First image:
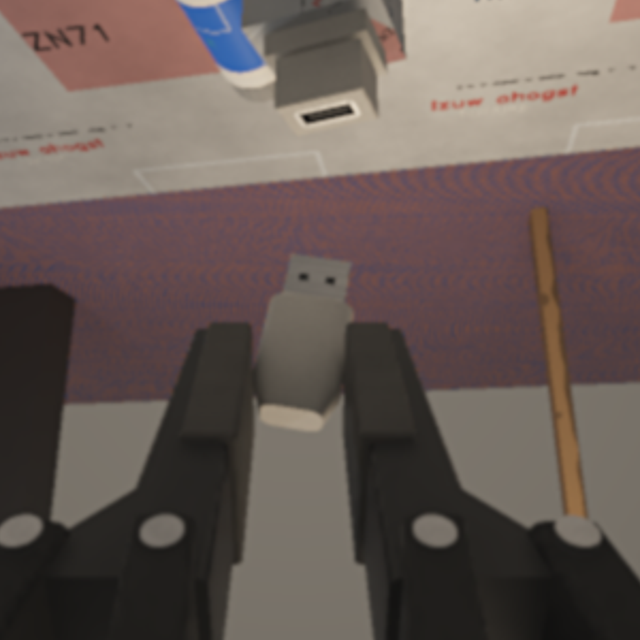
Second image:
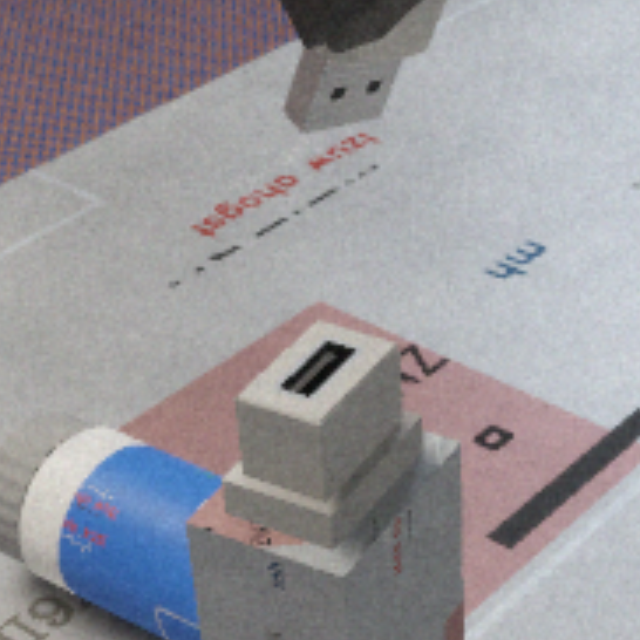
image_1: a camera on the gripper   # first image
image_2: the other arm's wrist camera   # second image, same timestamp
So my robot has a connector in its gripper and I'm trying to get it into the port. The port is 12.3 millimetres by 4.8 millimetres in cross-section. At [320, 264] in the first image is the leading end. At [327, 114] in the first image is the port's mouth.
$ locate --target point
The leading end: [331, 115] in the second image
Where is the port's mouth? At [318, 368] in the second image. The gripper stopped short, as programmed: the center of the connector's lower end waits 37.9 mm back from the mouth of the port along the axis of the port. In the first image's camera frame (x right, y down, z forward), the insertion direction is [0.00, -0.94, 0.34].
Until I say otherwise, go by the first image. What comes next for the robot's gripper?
Swing the connector's tail end 9 degrees to the right and 20 degrees away from the viewer, pivoting on its leading end. Roll it 22 degrees anticlockwise, as seen from its tail end. Move the connector 1.9 mm to the right and 3.8 mm away from the viewer. Then slide it straight in.
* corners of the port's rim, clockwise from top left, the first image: [298, 114], [349, 102], [356, 114], [305, 125]
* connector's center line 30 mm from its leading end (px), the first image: [296, 391]
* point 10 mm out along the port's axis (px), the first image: [327, 153]
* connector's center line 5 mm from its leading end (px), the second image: [343, 82]
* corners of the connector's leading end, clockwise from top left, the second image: [280, 111], [359, 95], [381, 119], [301, 136]
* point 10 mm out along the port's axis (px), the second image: [313, 305]
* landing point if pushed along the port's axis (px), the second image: [348, 375]
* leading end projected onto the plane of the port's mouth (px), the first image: [318, 104]
